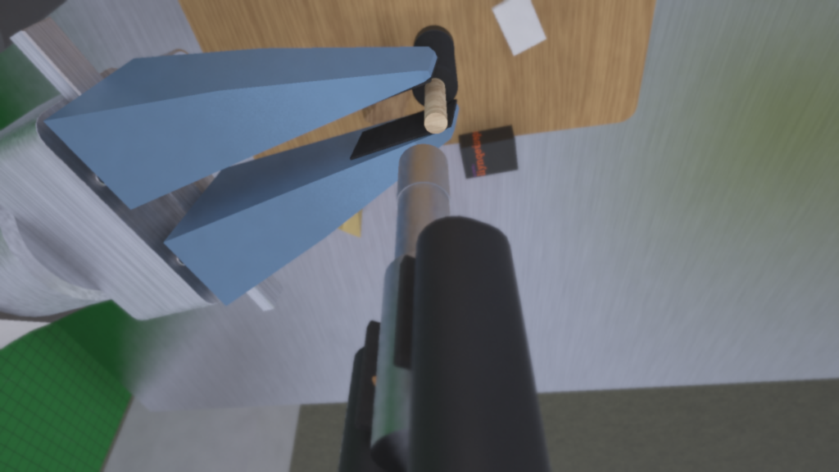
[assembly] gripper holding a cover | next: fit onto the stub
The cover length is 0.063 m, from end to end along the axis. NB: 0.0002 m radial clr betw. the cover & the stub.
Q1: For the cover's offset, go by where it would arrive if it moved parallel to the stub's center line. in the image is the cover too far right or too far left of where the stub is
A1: too far left
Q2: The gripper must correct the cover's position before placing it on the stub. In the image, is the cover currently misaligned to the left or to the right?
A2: To the left
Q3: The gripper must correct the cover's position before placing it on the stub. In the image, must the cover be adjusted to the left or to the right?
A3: To the right
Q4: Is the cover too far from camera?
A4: Yes
